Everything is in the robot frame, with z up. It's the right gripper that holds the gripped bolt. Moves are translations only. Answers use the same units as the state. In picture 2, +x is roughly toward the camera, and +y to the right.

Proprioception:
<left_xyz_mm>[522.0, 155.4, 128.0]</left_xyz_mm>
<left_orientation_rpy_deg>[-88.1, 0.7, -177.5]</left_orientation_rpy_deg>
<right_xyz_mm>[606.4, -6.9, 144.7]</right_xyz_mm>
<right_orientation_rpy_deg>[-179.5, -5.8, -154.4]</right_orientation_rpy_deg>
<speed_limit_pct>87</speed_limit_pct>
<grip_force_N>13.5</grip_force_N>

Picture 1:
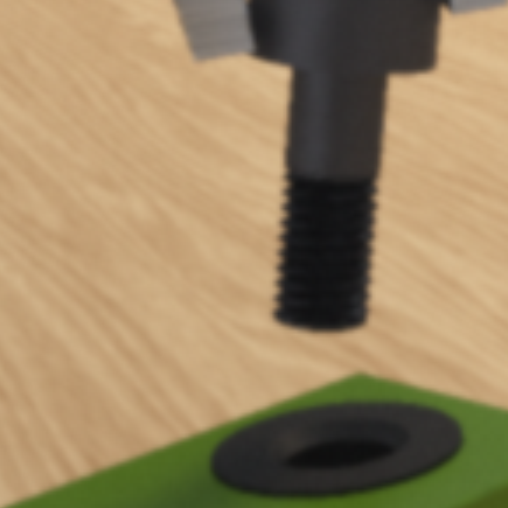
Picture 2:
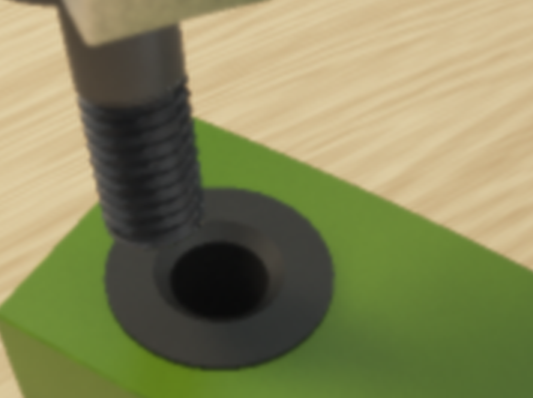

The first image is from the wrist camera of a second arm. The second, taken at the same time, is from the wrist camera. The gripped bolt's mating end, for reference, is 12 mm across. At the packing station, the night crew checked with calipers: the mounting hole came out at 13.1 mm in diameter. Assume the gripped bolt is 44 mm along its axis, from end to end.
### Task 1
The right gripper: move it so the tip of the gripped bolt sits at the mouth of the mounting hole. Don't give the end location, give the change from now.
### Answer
[-3.5, 7.2, -13.5]
